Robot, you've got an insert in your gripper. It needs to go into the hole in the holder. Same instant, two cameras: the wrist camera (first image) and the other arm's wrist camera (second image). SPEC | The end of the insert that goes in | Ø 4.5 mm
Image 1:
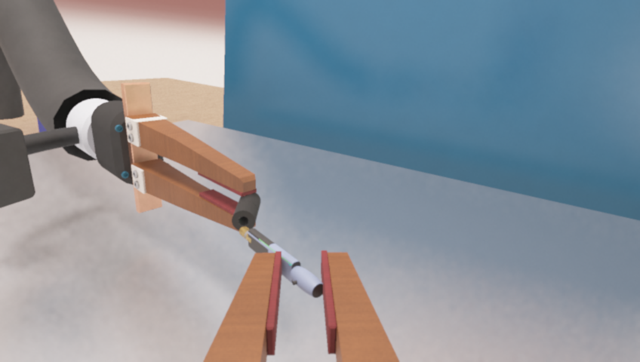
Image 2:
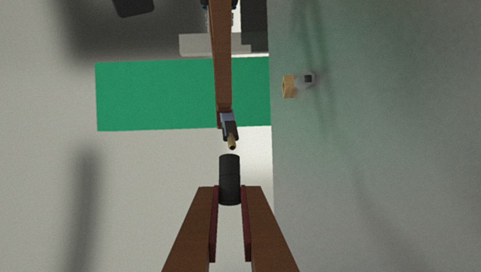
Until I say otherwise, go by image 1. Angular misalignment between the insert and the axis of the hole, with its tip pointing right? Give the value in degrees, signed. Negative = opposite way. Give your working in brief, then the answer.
Tip at [242, 230]
50 mm back along its center line: [302, 277]
If it were straight, that would be at [220, 299]
The difference has a component of 72.2 px right
At about 2.84 px/mm, that's 72.2 / 2.84 = 25.4 mm
Its back end leans asin(25.4 / 50) = 31° that way, so its tip points left
=> -31
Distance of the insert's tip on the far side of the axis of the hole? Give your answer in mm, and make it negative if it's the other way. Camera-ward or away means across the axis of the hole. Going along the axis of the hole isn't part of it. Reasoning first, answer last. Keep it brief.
Image 1: tip at [242, 230], hole at [243, 221]
Image 2: tip at [232, 147], hole at [229, 157]
Let g be the gap along the axis, d the offset away from image 1's camera, and s the offset to the right in image 1
s ≈ 0.9 mm
In image 1 it looks 4.1 mm out along the axis: 0.47 g + 0.88 d = 4.1
In image 2 it looks 5.2 mm out along the axis: 0.93 g + 0.11 d - 0.35 s = 5.2
Solving: g = 5.7 mm, d = 1.6 mm
=> 1.6
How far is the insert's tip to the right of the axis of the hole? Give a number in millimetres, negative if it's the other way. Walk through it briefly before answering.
Tip at [242, 230], hole at [243, 221]
Gap along the axis ≈ 5.8 mm
Pushed straight in, it lands at [244, 224]
Its miss has a component of 1.8 px right
Scale that way ≈ 2.13 px/mm
Offset = 1.8 / 2.13 = 0.8 mm
=> 0.8
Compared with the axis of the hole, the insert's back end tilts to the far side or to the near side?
Near side
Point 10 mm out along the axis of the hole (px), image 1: [240, 231]
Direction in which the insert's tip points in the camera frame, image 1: [-0.59, -0.25, 0.77]
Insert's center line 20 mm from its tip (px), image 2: [229, 129]
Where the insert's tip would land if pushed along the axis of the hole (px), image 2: [232, 157]
